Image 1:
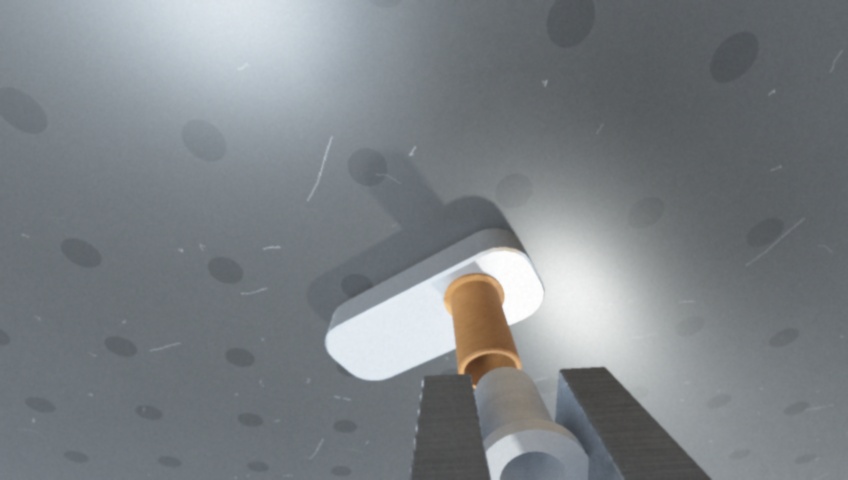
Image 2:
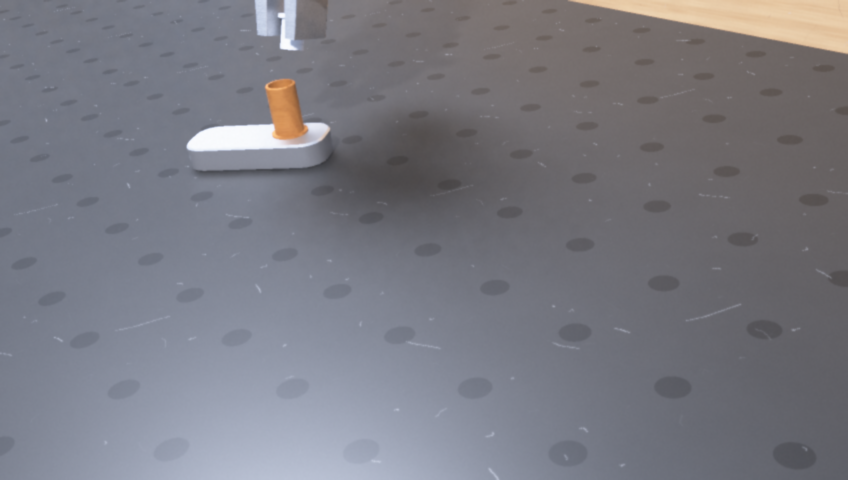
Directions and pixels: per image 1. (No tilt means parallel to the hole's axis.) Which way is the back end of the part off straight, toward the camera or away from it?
Toward the camera, by 20°.

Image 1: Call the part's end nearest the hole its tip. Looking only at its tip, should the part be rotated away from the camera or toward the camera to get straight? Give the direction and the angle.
Toward the camera, 20°

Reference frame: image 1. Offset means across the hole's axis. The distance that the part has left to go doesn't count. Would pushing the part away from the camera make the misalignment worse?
No

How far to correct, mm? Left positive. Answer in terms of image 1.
2.1 mm

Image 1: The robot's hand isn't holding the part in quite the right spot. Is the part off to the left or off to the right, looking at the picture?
It's off to the right.

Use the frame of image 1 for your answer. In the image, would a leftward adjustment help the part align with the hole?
Yes
